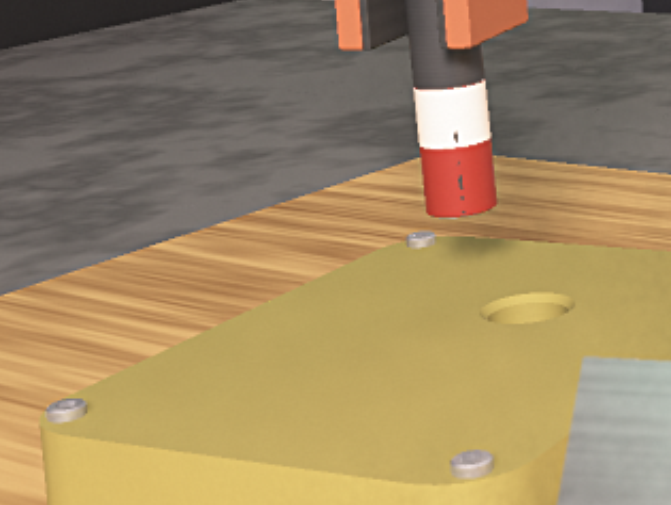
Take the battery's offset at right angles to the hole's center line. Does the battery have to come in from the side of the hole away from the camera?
Yes
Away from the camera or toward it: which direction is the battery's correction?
Toward the camera.
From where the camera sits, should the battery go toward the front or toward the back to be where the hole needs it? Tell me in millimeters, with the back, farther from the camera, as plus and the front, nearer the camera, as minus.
-3.6 mm
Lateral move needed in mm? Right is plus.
8.4 mm
